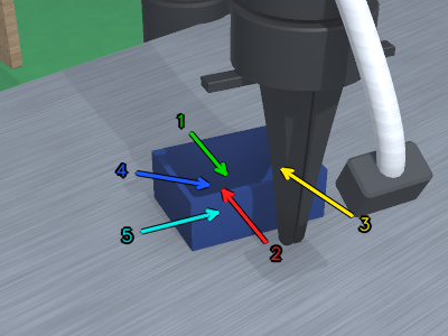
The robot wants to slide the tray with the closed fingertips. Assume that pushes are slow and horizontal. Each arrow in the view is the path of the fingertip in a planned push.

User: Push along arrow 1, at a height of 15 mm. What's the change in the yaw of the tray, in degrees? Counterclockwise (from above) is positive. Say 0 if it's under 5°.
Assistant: 0
